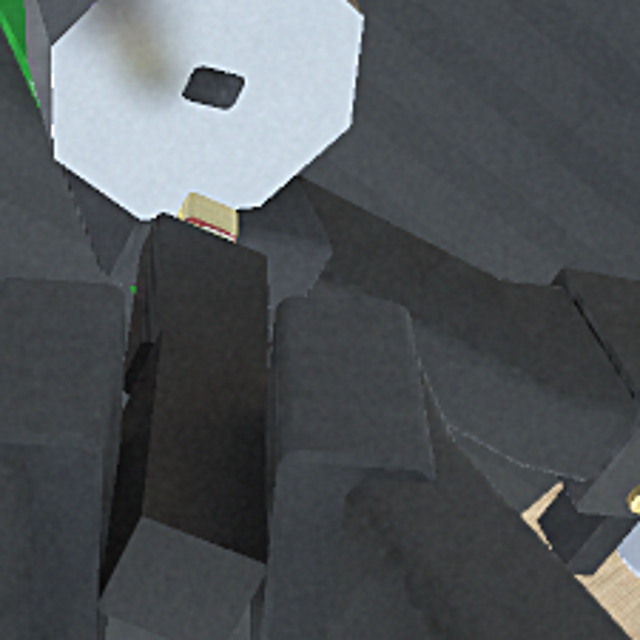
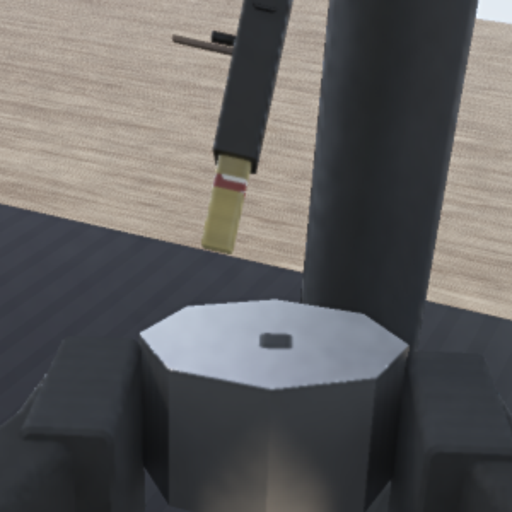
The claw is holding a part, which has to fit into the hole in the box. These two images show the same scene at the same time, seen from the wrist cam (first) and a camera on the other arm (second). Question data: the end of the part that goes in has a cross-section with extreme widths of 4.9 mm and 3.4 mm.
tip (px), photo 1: [206, 216]
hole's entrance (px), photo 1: [213, 88]
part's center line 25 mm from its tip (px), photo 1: [198, 337]
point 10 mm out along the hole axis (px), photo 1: [239, 155]
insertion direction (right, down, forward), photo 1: [-0.20, -0.75, 0.63]
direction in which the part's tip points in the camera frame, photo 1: [0.05, -0.55, 0.84]
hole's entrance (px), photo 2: [276, 341]
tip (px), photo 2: [216, 249]
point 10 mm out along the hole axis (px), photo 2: [280, 251]
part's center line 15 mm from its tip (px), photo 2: [246, 106]
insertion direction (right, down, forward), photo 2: [-0.03, 0.88, 0.47]
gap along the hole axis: 9.9 mm
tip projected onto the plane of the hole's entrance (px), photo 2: [215, 338]
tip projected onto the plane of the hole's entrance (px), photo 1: [183, 149]

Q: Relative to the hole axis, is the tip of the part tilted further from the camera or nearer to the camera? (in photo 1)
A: further

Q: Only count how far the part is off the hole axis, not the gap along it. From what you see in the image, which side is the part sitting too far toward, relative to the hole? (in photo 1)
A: The left

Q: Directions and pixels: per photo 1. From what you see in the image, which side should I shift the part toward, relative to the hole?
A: The right

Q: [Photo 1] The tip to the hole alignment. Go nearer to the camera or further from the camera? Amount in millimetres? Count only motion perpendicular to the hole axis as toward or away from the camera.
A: 5.1 mm nearer

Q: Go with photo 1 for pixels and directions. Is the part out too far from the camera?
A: Yes

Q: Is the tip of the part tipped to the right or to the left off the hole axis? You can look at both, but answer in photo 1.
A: right

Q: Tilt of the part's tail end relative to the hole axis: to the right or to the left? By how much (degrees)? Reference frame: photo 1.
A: 8 deg left

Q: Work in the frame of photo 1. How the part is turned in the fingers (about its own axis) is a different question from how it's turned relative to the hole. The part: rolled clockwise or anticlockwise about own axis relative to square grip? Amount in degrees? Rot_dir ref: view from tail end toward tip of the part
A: 20 deg clockwise

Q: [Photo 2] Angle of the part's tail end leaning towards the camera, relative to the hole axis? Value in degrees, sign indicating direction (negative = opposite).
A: -20
